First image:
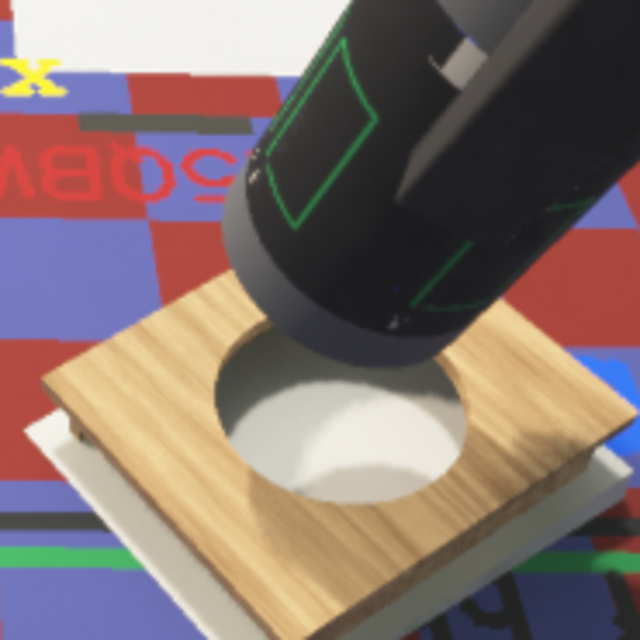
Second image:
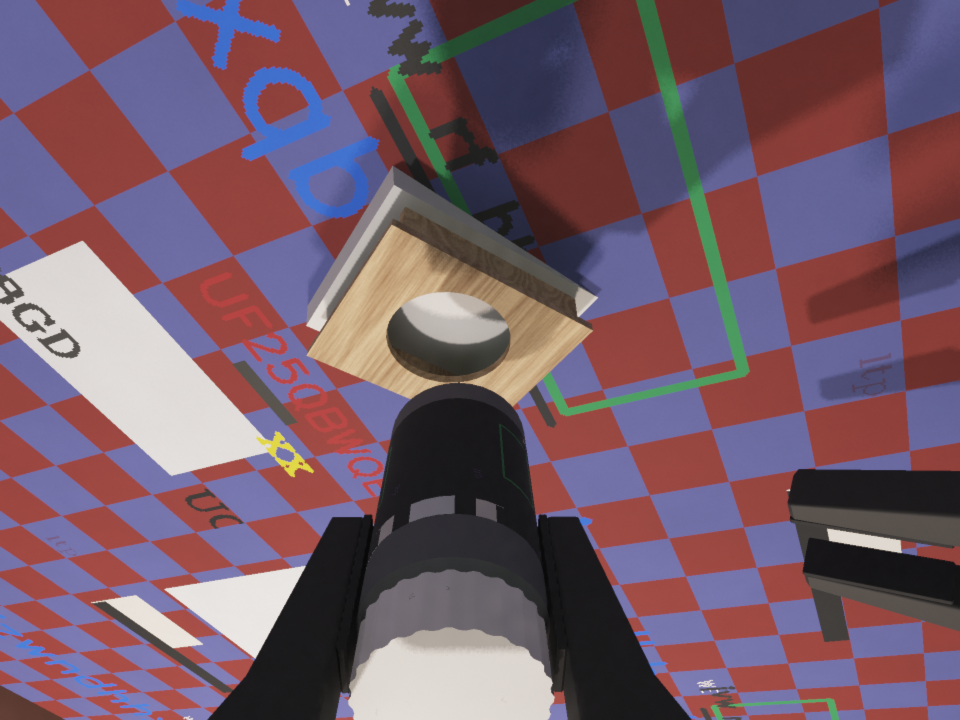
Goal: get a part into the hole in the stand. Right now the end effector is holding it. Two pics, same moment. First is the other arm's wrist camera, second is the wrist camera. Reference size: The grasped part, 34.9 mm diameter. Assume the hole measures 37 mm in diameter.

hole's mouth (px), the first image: (340, 399)
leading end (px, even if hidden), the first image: (342, 258)
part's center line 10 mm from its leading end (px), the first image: (378, 214)
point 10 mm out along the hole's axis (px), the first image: (350, 357)
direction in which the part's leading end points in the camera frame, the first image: [-0.22, 0.47, 0.86]
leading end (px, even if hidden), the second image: (458, 436)
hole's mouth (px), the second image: (448, 340)
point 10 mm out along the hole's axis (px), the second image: (446, 364)
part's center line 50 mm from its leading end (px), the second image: (454, 575)
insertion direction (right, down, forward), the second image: [0.01, -0.71, 0.70]
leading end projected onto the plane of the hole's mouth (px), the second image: (462, 348)
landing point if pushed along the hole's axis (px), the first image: (310, 413)

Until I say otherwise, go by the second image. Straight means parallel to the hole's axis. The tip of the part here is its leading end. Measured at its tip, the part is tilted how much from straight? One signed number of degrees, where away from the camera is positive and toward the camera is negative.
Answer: +19°

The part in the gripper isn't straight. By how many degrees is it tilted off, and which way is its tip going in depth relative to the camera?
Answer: 19°, tip away from the camera

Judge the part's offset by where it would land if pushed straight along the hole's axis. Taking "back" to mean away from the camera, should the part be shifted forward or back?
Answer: forward

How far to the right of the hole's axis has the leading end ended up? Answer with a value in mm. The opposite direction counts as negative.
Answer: +4.3

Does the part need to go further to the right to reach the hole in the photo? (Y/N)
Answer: N

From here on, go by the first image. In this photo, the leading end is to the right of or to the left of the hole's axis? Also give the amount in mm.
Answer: left, 3.7 mm
